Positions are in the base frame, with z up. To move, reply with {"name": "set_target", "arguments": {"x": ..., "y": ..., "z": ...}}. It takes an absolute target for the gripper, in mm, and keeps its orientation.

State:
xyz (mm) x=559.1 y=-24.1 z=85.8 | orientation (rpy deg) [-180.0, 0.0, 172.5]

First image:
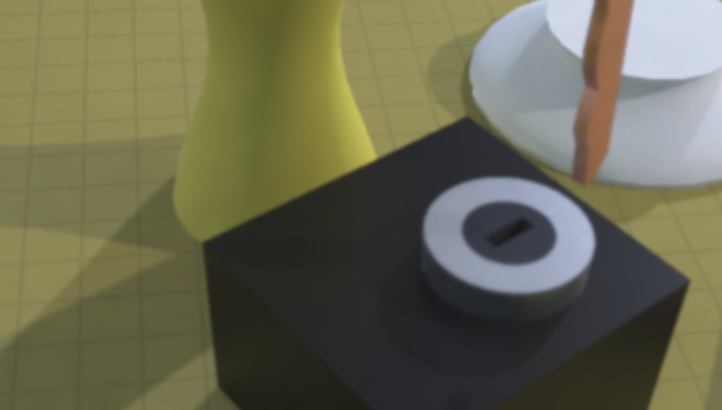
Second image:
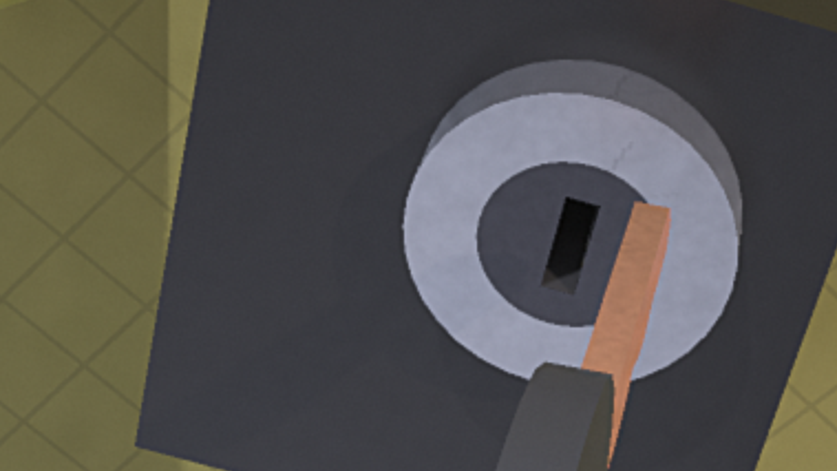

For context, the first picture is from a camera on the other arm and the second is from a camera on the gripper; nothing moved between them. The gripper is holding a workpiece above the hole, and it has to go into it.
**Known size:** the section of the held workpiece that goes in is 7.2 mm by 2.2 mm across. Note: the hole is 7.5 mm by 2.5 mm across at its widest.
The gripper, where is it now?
x=559.1 y=-24.1 z=85.8
